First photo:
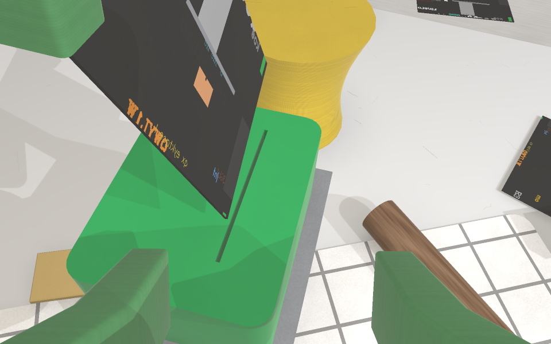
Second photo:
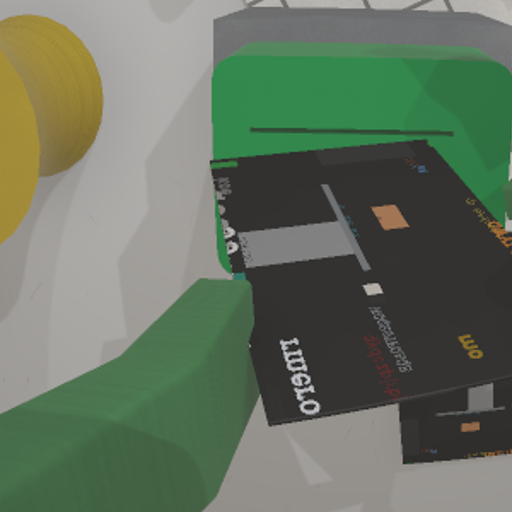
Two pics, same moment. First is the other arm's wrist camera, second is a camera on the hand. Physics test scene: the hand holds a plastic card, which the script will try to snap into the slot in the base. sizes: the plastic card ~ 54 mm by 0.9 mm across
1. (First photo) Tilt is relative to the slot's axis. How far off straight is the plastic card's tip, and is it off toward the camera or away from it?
11.7°, away from the camera

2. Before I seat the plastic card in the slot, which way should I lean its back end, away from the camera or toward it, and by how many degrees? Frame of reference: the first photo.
Away from the camera, by 11.7 degrees.

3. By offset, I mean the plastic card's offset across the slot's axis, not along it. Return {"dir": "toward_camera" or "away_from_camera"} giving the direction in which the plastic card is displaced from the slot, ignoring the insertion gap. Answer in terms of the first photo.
{"dir": "away_from_camera"}

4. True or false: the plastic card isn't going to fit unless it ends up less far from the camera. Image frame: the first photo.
True

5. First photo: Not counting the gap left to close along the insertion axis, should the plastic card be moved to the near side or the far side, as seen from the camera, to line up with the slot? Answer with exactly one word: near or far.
near

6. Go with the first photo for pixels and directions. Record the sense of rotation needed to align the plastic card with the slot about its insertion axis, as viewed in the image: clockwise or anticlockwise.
clockwise

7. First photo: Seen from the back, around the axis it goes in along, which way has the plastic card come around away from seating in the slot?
Counterclockwise

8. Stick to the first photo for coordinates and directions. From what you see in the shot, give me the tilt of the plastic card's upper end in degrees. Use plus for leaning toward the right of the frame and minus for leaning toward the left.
-14.5°

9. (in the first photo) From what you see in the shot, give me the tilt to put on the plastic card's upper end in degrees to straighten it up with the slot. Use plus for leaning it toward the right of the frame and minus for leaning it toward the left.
14.5°

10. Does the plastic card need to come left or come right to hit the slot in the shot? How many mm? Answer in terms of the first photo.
Left, 1.5 mm

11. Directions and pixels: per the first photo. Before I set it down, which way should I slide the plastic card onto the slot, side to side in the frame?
Left
